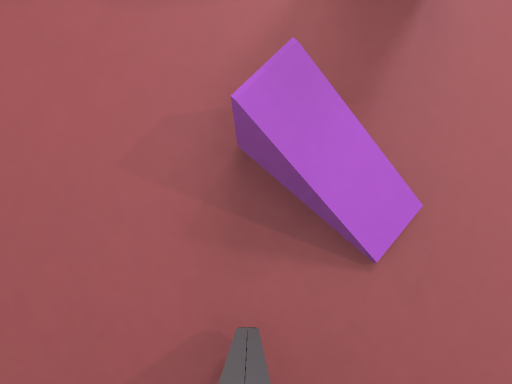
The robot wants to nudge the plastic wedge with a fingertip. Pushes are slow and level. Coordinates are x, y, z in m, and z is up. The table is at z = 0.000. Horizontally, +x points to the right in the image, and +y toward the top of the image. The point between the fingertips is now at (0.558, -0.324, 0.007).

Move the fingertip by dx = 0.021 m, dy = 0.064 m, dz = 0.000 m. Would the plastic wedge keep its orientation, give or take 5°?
Yes

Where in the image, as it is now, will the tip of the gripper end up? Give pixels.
(303, 155)
